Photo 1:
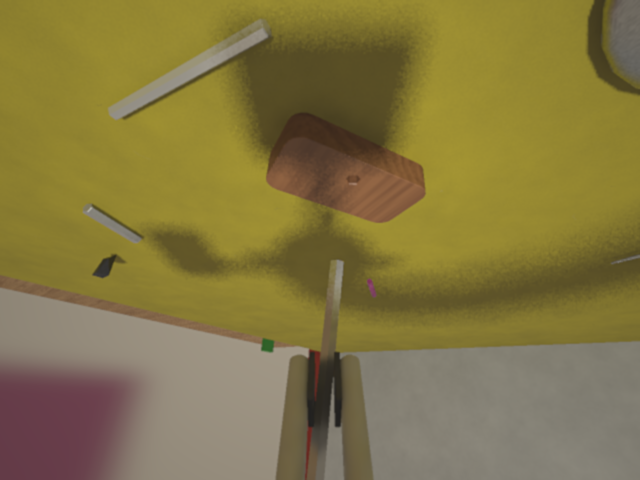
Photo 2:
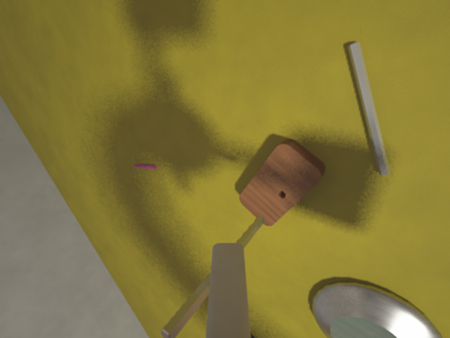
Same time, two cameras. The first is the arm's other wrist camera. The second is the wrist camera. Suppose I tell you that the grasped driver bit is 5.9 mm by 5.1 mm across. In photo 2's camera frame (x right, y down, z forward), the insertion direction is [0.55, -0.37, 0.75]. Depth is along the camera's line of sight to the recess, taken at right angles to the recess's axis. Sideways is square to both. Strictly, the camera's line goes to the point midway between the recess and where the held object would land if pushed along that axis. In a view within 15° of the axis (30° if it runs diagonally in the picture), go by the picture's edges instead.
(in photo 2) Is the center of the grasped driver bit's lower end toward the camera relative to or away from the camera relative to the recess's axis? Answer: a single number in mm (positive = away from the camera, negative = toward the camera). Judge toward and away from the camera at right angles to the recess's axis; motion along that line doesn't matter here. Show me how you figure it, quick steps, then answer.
Photo 2: leading end at (261, 218), recess at (281, 194)
Photo 1: leading end at (337, 261), recess at (353, 180)
Let g be the gap along the axis, d the offset away from photo 2's camera, and s the offset to the right in photo 2
s ≈ -0.1 mm
In photo 2 it looks 20.0 mm out along the axis: 0.58 g + 0.81 d = 20.0
In photo 1 it looks -6.0 mm across the axis (right is positive): 0.87 d + 0.48 s = -6.0
Solving: g = 44.0 mm, d = -6.8 mm
Answer: -6.8
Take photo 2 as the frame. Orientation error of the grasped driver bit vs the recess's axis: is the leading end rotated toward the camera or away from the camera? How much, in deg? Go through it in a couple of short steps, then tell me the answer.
If it were straight, the grasped driver bit would be seen about 43° from end-on
It's seen about 40° from end-on
Its back end leans 43 - 40 = 3° toward the camera, so its leading end points away from the camera
Answer: away, 3°
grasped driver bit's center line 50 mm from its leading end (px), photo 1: (323, 397)
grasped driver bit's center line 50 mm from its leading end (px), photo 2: (217, 272)
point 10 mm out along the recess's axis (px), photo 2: (276, 200)
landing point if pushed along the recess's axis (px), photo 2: (285, 189)
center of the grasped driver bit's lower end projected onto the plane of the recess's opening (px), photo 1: (340, 175)
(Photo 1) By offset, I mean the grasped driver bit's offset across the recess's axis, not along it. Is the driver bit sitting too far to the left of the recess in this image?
Yes
